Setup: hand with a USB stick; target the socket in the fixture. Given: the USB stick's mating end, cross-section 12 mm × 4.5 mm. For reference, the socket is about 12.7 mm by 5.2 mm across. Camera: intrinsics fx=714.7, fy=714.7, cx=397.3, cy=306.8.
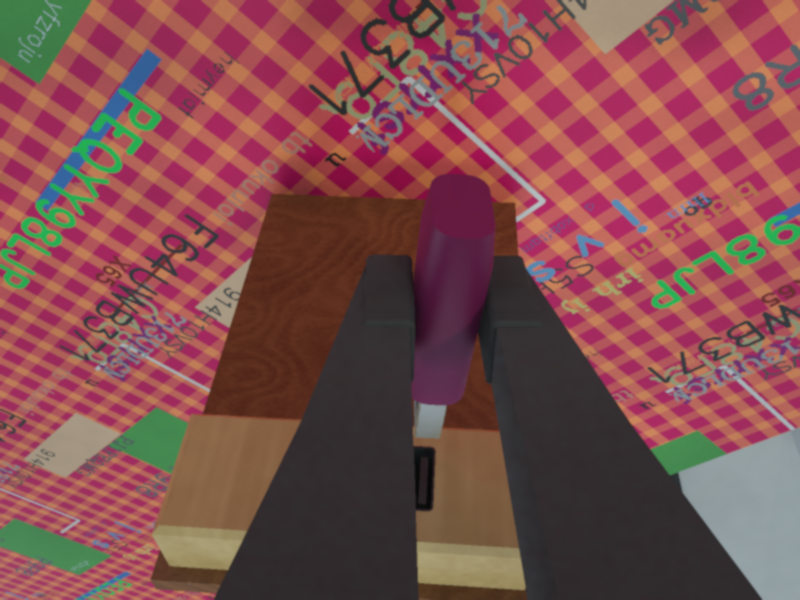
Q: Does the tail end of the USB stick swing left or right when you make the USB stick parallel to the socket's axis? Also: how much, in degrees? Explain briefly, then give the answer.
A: Tip at (426, 410)
30 mm back along its center line: (446, 292)
If it were straight, that would be at (430, 293)
The difference has a component of 16.6 px right
At about 6.68 px/mm, that's 16.6 / 6.68 = 2.5 mm
Its tail end leans asin(2.5 / 30) = 5° that way, so its tip points left
Answer: 5° left
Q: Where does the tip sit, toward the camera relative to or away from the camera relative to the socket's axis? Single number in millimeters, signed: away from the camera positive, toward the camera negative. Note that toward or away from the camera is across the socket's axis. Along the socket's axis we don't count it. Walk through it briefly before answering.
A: Tip at (426, 410), socket at (418, 477)
Gap along the axis ≈ 10.7 mm
Pushed straight in, it lands at (425, 443)
Its miss has a component of 34.6 px away from the camera
Scale that way ≈ 4.65 px/mm
Offset = 34.6 / 4.65 = 7.4 mm
Answer: 7.4
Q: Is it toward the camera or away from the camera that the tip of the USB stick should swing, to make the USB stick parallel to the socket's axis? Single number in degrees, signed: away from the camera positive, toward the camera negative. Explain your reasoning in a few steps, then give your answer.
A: If it were straight, the USB stick would be seen about 35° from end-on
It's seen about 36° from end-on
Its tail end leans 36 - 35 = 1° away from the camera, so its tip points toward the camera
Answer: 1
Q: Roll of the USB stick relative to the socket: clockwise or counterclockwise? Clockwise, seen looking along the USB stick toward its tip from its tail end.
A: counterclockwise
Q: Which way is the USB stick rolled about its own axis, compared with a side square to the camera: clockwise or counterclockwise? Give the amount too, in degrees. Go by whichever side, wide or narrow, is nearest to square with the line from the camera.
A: 10° counterclockwise
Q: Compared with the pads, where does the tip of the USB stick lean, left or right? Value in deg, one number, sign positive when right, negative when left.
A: -4
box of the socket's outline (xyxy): [402, 447, 434, 510]
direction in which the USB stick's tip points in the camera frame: [-0.07, 0.69, 0.72]
